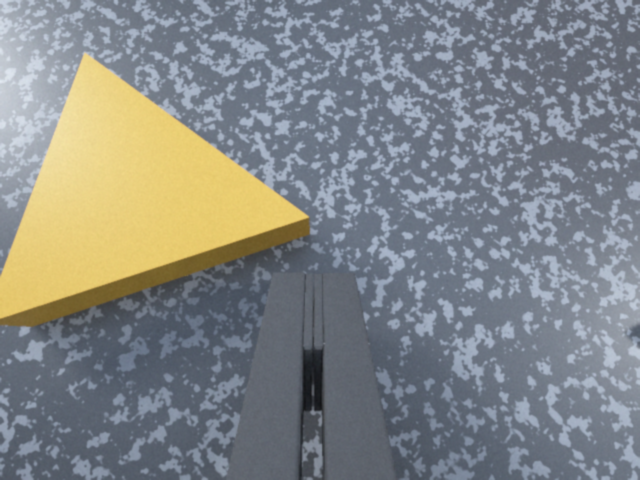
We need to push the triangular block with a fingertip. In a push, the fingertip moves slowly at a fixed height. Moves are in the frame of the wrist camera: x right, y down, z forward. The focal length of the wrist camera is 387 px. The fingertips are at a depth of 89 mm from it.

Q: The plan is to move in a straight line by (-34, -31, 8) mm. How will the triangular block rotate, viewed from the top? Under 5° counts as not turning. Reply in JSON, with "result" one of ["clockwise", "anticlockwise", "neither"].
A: {"result": "anticlockwise"}
